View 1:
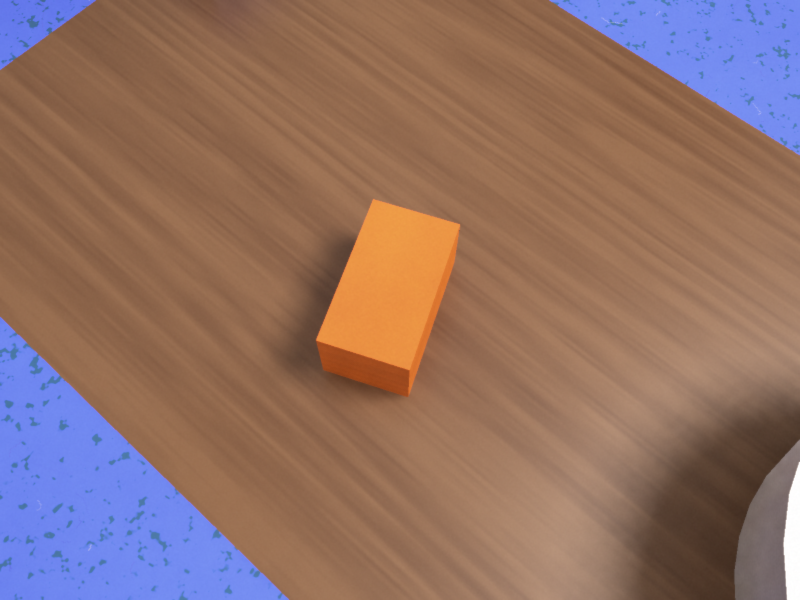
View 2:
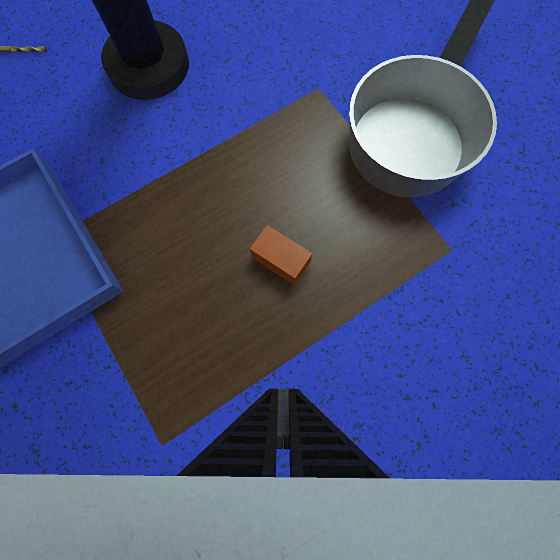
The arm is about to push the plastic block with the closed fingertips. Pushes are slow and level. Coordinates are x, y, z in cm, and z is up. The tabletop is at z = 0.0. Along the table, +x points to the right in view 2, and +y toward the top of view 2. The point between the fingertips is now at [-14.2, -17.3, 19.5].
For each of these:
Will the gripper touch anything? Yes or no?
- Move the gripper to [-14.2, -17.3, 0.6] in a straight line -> No
